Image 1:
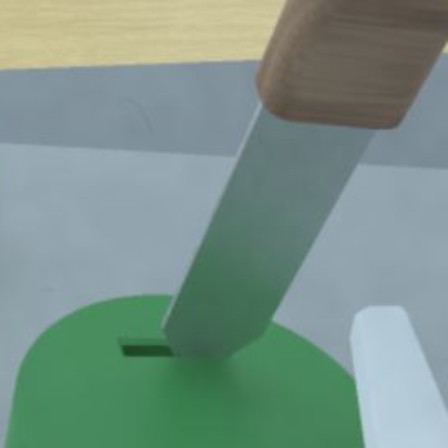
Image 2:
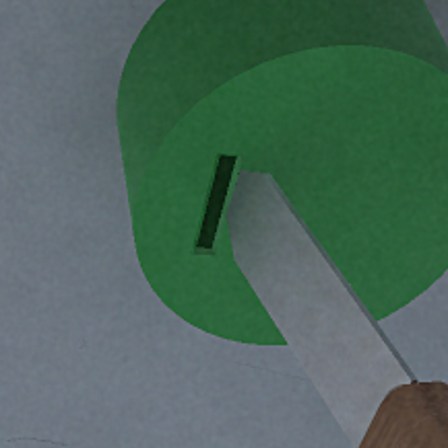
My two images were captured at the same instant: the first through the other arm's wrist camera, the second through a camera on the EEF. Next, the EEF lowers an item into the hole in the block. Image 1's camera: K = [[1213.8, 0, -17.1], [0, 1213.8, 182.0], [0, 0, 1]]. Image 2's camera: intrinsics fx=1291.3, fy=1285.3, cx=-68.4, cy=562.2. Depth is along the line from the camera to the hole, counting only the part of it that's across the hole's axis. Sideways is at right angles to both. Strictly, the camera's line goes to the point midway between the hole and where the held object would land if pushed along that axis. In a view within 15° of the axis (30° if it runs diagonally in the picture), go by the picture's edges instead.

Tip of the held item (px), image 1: (199, 356)
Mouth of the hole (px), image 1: (177, 347)
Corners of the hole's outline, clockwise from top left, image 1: (122, 341), (227, 342), (232, 354), (125, 352)
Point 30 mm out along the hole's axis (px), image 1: (215, 209)
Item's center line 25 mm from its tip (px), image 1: (242, 269)
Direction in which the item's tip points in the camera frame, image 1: [-0.15, 0.66, 0.74]
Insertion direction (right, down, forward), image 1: [-0.12, 0.82, 0.55]
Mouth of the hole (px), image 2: (216, 206)
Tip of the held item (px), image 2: (234, 192)
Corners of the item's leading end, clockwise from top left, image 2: (240, 169), (243, 169), (228, 214), (225, 214)
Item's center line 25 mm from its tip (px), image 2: (291, 276)
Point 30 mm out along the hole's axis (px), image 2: (239, 310)
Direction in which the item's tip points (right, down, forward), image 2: [-0.23, -0.74, 0.63]
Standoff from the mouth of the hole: 0 mm
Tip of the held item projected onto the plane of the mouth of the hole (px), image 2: (234, 191)
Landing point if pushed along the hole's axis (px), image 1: (198, 357)

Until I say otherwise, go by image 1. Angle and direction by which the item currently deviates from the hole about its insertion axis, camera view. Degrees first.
3.0° clockwise

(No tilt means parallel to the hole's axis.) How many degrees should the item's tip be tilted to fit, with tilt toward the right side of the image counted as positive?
6.2°

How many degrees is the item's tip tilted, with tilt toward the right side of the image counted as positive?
-6.2°

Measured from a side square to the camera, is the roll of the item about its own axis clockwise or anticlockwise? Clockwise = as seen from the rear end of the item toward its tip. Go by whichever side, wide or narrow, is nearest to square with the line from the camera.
Anticlockwise

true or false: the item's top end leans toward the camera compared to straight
true

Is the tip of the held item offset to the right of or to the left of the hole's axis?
Right

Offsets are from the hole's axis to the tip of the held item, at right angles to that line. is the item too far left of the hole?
no

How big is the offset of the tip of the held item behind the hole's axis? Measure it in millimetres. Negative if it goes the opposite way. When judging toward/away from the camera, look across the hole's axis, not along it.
-1

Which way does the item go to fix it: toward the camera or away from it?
Away from the camera, 1 mm.
